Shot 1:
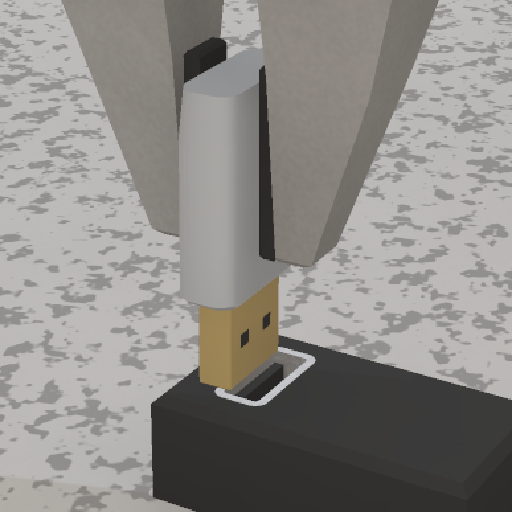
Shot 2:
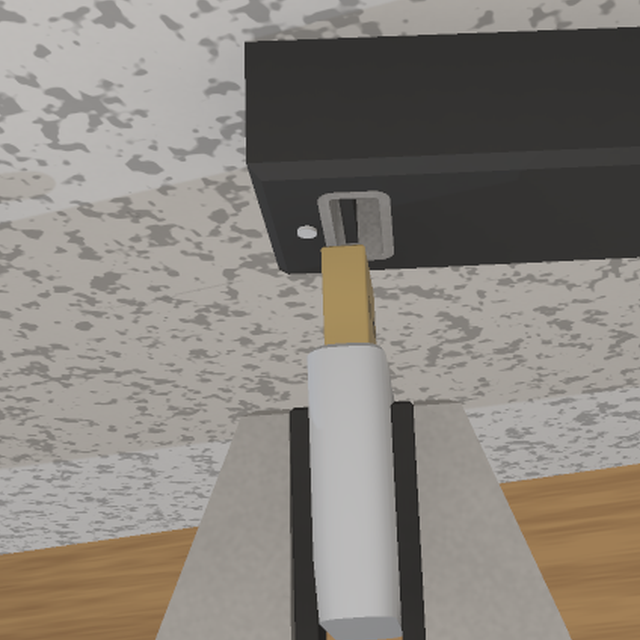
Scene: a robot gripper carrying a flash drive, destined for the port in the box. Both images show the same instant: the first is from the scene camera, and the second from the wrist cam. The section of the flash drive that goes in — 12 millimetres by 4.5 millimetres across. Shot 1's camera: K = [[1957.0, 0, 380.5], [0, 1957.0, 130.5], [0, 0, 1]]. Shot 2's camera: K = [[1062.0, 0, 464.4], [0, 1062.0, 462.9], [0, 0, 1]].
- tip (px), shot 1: (239, 366)
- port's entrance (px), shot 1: (266, 375)
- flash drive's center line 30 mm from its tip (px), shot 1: (240, 141)
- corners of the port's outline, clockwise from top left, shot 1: (222, 392), (274, 350), (308, 359), (257, 402)
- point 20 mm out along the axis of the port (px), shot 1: (266, 230)
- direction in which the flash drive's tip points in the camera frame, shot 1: [-0.03, 0.93, 0.37]
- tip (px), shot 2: (348, 270)
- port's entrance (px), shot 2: (357, 228)
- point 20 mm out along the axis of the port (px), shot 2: (365, 408)
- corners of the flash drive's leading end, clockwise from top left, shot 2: (320, 245), (364, 242), (374, 293), (334, 296)
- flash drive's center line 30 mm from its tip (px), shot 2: (360, 543)
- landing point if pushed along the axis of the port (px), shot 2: (347, 247)
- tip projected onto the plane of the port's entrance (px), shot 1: (239, 386)

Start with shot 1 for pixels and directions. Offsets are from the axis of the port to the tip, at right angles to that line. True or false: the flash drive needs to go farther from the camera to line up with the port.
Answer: True

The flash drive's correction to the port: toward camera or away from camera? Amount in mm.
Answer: Away from camera, 2.8 mm.

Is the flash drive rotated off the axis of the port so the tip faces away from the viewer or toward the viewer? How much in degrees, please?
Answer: toward, 0.4°

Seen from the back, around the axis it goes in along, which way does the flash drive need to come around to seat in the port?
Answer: Clockwise

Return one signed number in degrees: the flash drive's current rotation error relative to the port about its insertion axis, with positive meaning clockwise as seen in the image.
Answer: -1.6

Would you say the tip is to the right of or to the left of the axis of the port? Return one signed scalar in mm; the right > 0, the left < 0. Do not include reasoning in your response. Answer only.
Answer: -3.3

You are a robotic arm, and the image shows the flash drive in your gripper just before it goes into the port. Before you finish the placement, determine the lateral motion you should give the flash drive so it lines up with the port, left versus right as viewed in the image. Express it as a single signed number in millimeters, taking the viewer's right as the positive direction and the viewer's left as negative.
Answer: +3.3 mm
